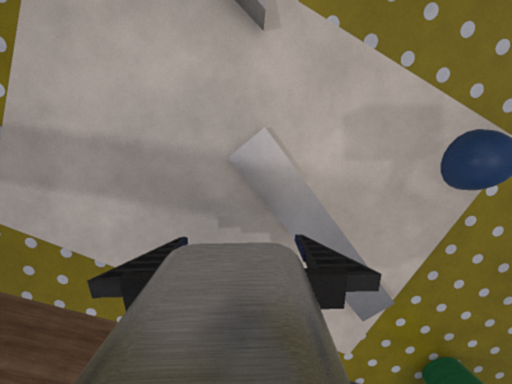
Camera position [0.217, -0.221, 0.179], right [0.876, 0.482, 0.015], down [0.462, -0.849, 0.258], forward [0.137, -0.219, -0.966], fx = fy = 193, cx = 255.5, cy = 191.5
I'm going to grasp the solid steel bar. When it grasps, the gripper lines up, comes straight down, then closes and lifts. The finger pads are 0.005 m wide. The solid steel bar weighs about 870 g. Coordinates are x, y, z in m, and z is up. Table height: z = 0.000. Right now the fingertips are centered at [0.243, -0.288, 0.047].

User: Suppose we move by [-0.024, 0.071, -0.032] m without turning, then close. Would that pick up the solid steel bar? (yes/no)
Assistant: no
